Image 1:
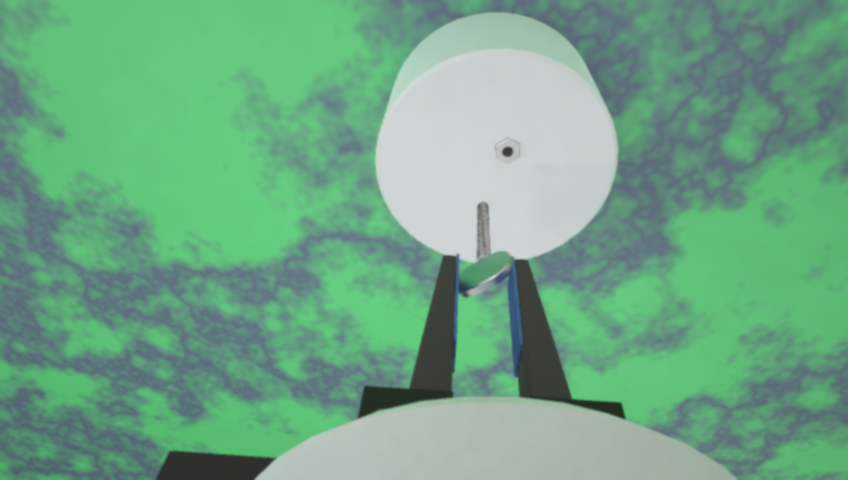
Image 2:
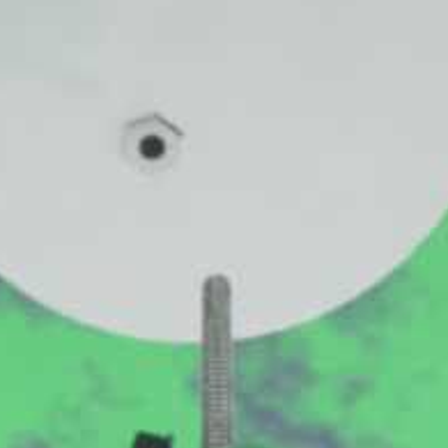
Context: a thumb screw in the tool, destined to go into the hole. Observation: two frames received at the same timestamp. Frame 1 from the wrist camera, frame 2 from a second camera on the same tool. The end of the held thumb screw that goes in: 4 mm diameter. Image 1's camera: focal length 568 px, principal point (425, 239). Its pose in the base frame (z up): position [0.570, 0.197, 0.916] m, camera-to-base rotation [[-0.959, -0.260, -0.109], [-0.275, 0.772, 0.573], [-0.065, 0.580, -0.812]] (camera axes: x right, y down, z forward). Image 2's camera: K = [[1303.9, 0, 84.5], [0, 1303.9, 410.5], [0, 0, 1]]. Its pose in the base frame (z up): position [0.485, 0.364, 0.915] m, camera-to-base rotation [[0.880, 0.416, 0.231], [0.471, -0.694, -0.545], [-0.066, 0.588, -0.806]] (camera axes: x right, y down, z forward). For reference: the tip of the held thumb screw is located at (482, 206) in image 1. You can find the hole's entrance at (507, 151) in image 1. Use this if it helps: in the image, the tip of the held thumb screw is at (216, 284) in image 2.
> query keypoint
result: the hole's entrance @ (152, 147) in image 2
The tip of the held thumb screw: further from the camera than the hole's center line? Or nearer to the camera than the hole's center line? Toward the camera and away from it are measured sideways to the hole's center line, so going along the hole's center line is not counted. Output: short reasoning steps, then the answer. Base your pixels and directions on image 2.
Image 2: tip at (216, 284), hole at (152, 147)
Image 1: tip at (482, 206), hole at (507, 151)
Let g be the gap along the axis, d the offset away from image 2's camera, and s the offset to the right in image 2
s ≈ 9.8 mm
In image 2 it looks 17.8 mm out along the axis: 0.42 g + 0.91 d - 0.05 s = 17.8
In image 1 it looks 16.2 mm out along the axis: 0.45 g - 0.89 d + 0.05 s = 16.2
Solving: g = 39.0 mm, d = 2.1 mm
Answer: Further
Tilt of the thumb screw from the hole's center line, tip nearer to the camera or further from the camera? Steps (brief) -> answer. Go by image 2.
If it were straight, the thumb screw would be seen about 31° from end-on
It's seen about 37° from end-on
Its back end leans 37 - 31 = 6° further from the camera, so its tip points nearer to the camera
Answer: Nearer
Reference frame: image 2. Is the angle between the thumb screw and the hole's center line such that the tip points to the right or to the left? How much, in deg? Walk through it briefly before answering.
Tip at (216, 284)
30 mm back along its center line: (216, 435)
If it were straight, that would be at (220, 414)
The difference has a component of 3.2 px to the left
At about 8.46 px/mm, that's 3.2 / 8.46 = 0.4 mm
Its back end leans asin(0.4 / 30) = 1° that way, so its tip points to the right
Answer: 1° right
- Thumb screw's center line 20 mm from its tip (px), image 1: (483, 236)
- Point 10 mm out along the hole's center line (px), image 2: (150, 175)
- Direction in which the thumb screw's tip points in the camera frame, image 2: [0.07, -0.67, 0.74]
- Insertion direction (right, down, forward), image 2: [0.07, -0.59, 0.81]
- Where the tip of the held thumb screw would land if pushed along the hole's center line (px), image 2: (213, 160)
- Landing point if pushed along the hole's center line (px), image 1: (481, 151)
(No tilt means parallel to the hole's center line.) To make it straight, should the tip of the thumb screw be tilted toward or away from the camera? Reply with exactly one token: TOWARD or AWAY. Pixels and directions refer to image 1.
TOWARD
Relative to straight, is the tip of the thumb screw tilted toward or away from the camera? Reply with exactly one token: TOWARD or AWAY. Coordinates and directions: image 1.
AWAY
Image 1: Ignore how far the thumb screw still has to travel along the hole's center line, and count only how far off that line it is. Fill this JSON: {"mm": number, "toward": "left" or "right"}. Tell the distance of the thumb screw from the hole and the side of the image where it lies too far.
{"mm": 9.9, "toward": "left"}
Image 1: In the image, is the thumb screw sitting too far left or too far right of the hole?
Left
